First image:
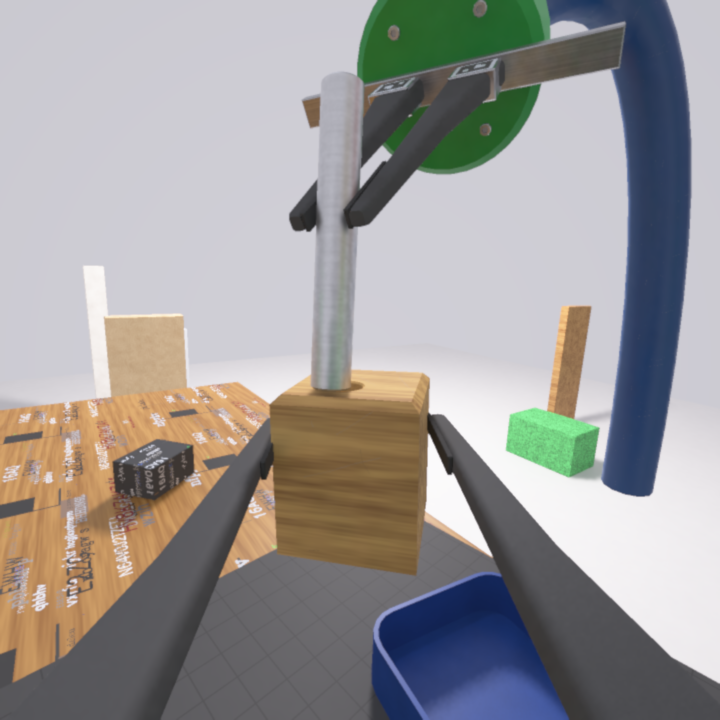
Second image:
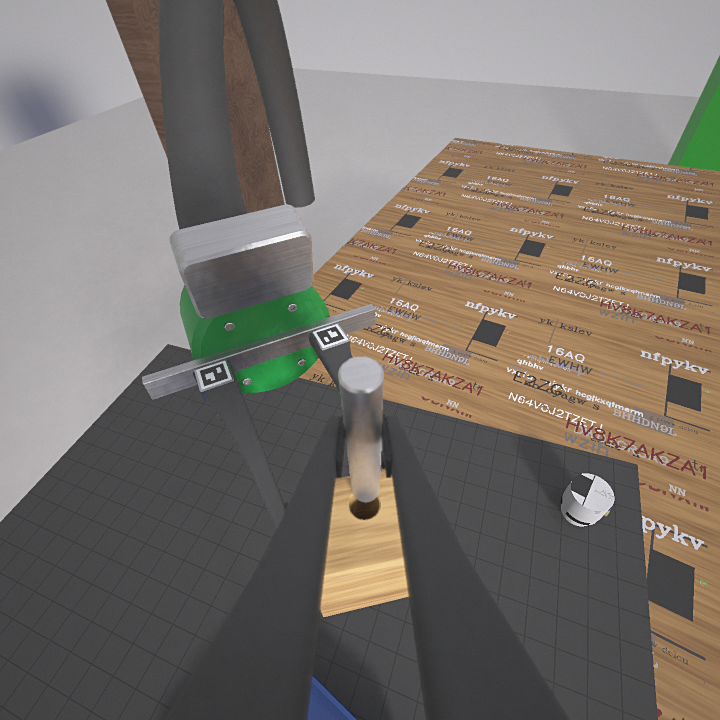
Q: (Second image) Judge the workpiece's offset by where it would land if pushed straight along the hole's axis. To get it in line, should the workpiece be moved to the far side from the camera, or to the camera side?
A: To the camera side, 5.5 mm.

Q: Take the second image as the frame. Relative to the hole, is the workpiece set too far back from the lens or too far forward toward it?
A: Too far back from the lens, 5.5 mm.

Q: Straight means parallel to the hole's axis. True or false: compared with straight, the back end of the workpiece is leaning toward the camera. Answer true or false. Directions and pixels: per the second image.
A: true

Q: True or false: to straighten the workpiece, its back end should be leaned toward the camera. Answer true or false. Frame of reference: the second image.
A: false

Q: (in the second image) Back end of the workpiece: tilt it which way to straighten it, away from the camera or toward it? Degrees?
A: Away from the camera, 6°

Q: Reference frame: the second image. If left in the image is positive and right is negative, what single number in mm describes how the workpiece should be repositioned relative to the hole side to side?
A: +0.6 mm

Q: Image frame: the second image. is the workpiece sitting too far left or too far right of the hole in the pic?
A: too far right

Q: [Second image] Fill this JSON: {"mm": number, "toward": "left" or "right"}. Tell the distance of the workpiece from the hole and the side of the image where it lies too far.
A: {"mm": 0.6, "toward": "right"}
